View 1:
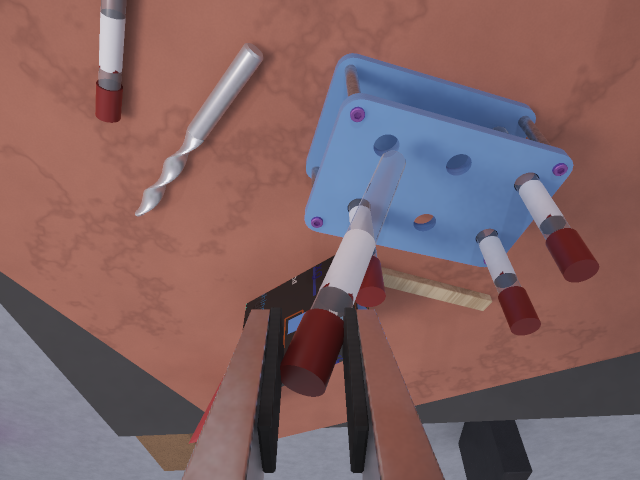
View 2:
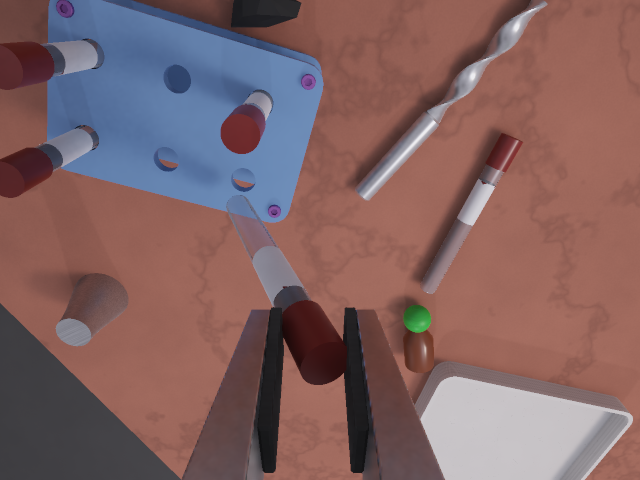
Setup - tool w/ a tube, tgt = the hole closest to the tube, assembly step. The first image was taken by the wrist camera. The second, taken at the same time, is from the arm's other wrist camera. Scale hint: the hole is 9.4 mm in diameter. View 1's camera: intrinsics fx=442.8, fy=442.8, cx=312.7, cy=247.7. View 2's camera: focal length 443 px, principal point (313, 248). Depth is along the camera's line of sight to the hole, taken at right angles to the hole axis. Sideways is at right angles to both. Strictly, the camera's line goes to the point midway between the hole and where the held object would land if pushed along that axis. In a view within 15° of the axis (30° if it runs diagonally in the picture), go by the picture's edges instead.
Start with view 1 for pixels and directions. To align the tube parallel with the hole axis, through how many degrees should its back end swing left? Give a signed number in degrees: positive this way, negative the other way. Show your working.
Tip at (393, 160)
50 mm back along its center line: (351, 261)
If it were straight, that would be at (420, 270)
The difference has a component of 65.2 px left
At about 4.08 px/mm, that's 65.2 / 4.08 = 16.0 mm
Its back end leans asin(16.0 / 50) = 19° that way, so its tip points right
So: -19
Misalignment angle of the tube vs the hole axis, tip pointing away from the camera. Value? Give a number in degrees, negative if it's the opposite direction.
6
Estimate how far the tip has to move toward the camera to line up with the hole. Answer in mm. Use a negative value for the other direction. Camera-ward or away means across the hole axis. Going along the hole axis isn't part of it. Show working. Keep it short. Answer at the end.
View 1: tip at (393, 160), hole at (386, 146)
View 2: tip at (237, 205), hole at (243, 180)
Let g be the gap along the axis, d the offset away from view 1's camera, and s the offset to the right in view 1
s ≈ 1.1 mm
In view 1 it looks 5.2 mm out along the axis: 0.52 g + 0.86 d - 0.01 s = 5.2
In view 2 it looks 8.8 mm out along the axis: 0.35 g - 0.67 d + 0.66 s = 8.8
Solving: g = 16.1 mm, d = -3.7 mm
So: -3.7
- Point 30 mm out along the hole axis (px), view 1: (398, 195)
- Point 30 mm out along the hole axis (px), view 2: (230, 210)
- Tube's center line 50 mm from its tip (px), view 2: (276, 274)
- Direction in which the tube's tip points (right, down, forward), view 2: [-0.34, -0.43, 0.84]
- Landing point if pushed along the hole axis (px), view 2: (244, 189)
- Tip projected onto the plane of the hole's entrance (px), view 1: (387, 136)
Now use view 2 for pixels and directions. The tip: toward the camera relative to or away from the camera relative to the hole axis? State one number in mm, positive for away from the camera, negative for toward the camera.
3.4
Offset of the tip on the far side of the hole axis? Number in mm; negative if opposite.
3.4
